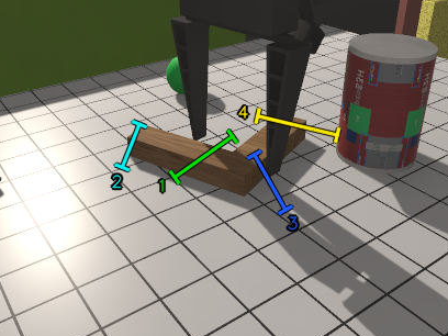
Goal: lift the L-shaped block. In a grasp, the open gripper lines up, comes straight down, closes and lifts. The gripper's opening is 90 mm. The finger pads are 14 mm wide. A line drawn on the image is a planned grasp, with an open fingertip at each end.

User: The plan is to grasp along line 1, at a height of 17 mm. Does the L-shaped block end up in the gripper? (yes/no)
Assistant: yes
